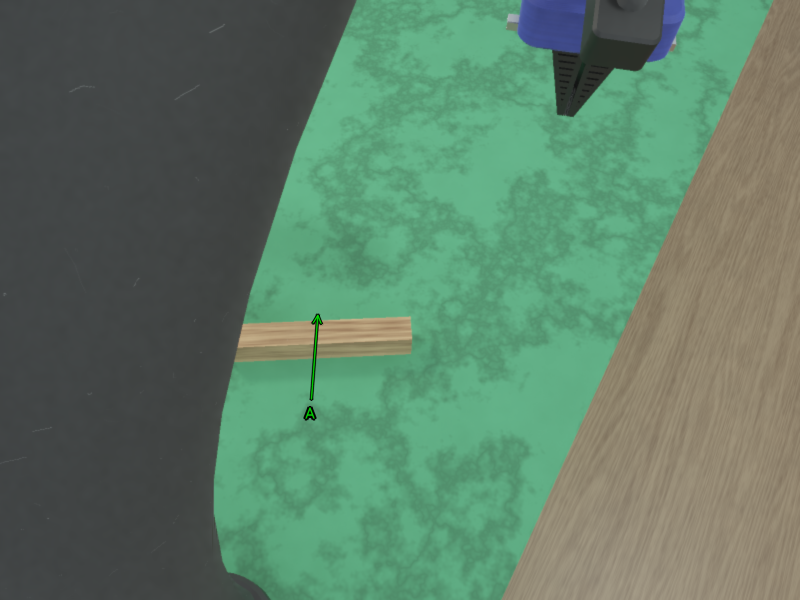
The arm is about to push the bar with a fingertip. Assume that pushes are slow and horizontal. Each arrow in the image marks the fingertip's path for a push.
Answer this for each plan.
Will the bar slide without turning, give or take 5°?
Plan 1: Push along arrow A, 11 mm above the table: No.
